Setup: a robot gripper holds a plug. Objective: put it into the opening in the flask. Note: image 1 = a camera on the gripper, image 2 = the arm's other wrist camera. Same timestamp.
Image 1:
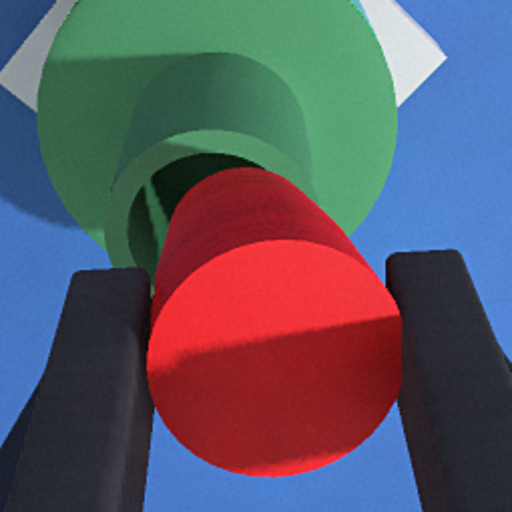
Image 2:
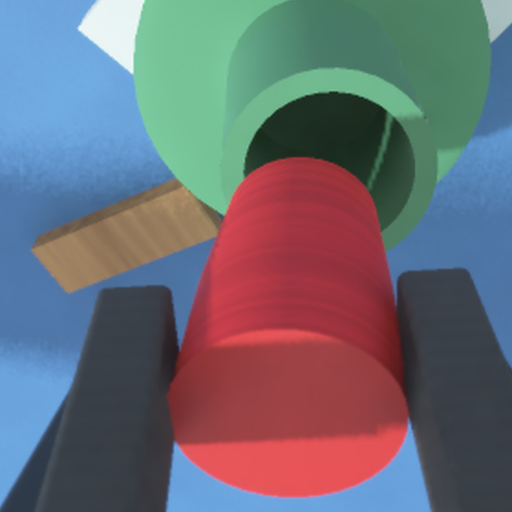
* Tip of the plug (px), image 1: (244, 242)
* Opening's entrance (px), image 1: (214, 234)
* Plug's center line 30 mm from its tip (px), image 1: (271, 336)
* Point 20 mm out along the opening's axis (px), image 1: (210, 305)
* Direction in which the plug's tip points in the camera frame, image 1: [-0.14, -0.37, 0.92]
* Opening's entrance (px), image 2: (329, 174)
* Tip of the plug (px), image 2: (302, 222)
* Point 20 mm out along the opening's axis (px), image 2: (341, 242)
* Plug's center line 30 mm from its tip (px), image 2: (290, 377)
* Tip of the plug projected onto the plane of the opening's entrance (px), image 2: (299, 194)
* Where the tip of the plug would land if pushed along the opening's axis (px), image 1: (243, 214)
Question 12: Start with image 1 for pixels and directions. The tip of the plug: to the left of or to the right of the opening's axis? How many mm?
Right, 4.1 mm
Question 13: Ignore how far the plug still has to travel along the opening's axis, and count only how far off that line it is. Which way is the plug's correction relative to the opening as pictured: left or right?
Left
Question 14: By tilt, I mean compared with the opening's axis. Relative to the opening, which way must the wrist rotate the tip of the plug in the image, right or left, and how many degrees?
Right, 5 degrees
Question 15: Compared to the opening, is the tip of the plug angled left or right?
Left.
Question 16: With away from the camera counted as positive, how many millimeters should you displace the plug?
3.2 mm
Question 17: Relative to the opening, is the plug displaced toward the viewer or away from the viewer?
Toward the viewer
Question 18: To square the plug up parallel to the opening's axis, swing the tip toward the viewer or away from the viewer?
Toward
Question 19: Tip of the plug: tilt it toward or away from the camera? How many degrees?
Toward, 8°
